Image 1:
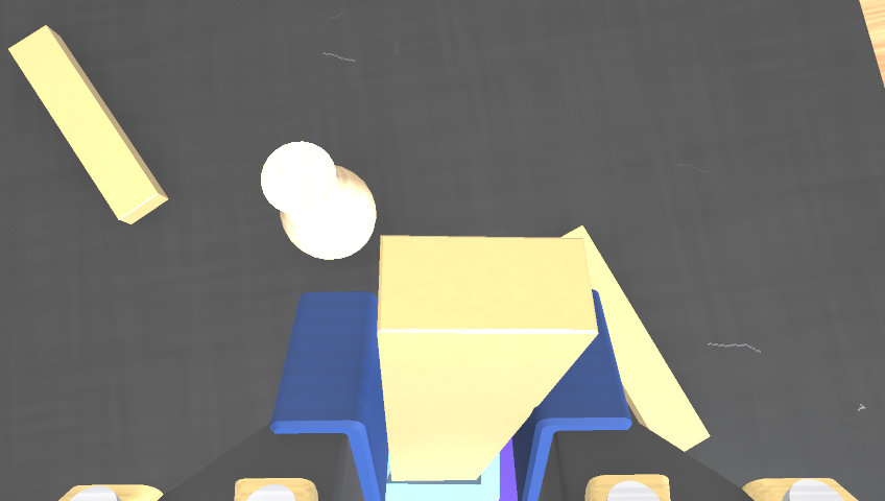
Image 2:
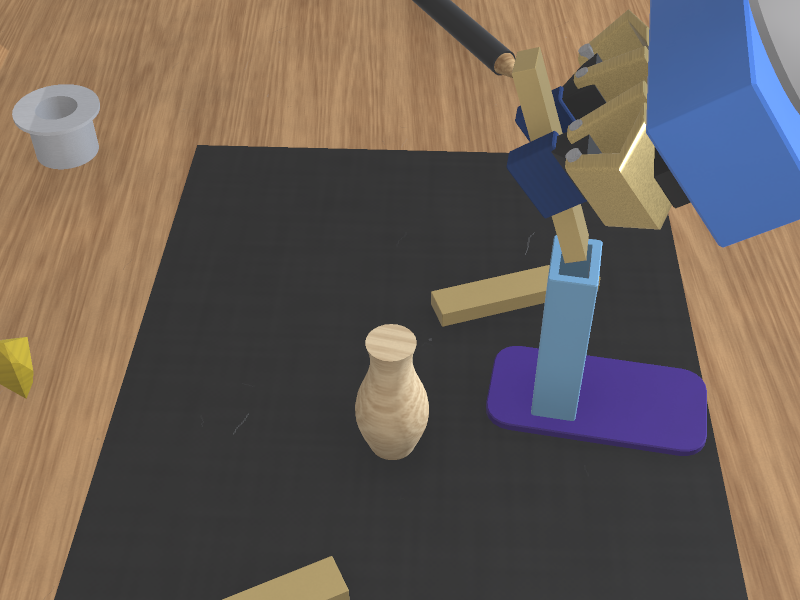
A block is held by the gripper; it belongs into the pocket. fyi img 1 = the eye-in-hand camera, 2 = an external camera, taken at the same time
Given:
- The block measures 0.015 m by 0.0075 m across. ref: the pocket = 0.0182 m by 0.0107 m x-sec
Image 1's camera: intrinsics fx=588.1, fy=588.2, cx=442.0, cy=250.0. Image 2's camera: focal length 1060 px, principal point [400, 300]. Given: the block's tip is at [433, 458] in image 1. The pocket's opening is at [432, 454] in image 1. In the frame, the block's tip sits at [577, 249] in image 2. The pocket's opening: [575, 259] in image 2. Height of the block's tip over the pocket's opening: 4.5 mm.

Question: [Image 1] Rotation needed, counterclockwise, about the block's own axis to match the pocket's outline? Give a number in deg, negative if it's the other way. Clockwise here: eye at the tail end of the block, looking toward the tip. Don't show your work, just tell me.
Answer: -1
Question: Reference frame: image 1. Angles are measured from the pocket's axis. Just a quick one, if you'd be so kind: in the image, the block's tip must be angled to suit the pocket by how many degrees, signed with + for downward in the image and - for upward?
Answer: -19°
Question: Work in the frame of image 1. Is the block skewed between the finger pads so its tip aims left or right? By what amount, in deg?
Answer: 4° left
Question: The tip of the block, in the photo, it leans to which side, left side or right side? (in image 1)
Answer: left
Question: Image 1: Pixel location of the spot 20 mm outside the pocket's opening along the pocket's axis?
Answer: [429, 477]
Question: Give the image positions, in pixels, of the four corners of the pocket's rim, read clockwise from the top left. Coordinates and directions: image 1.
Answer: [385, 424], [480, 425], [481, 484], [384, 483]
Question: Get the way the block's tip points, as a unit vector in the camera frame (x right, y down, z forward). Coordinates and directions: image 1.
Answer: [-0.06, 0.48, 0.88]
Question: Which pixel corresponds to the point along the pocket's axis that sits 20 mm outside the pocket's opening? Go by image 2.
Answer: [582, 215]
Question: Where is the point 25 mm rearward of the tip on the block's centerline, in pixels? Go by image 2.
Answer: [561, 190]
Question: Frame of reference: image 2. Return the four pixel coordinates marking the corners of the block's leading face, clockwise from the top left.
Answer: [568, 238], [588, 235], [586, 260], [564, 263]
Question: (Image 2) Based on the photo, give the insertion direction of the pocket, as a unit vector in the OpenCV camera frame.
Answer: [0.01, 0.72, 0.70]
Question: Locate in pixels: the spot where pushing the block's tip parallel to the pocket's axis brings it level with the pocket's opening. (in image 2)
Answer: [575, 258]
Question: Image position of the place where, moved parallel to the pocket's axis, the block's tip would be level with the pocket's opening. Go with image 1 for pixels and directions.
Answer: [434, 454]
